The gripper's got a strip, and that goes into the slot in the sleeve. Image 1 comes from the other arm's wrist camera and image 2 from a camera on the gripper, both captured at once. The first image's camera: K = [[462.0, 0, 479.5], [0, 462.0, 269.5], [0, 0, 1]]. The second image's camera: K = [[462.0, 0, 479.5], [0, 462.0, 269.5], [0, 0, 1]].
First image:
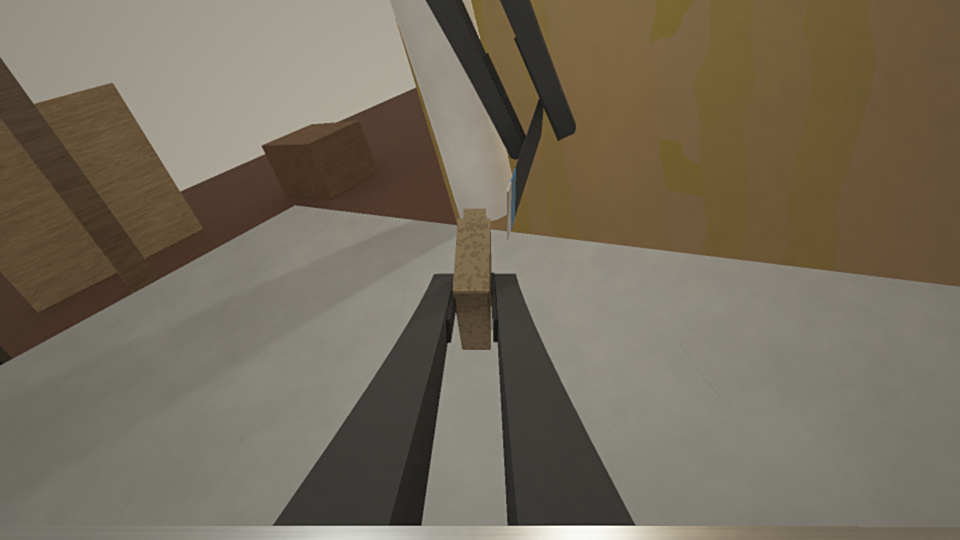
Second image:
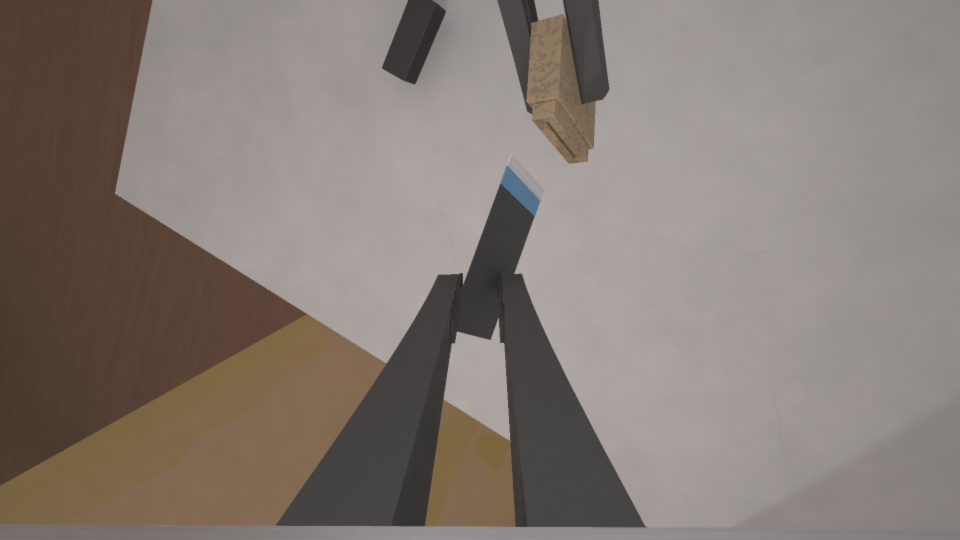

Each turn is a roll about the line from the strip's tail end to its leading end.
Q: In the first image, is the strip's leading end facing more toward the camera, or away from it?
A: Toward
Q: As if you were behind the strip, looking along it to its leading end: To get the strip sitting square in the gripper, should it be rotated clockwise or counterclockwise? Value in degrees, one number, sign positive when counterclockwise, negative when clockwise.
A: -28
